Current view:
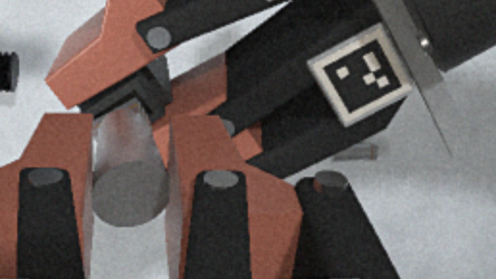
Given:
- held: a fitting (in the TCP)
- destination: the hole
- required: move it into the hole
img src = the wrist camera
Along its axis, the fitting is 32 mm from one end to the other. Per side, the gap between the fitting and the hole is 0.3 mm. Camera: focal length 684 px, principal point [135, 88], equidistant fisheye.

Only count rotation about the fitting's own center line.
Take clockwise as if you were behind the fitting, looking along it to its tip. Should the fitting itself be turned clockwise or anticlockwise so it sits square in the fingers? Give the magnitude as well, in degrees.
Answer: clockwise, 31 degrees
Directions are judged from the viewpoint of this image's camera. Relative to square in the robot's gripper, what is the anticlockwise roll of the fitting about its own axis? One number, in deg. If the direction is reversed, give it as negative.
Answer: +31
